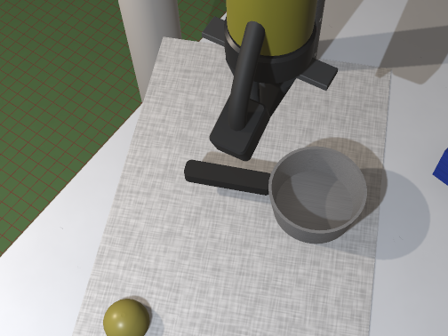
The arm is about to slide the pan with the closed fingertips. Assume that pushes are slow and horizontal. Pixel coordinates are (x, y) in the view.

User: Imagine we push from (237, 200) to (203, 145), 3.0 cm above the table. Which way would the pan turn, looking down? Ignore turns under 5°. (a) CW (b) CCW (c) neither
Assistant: a
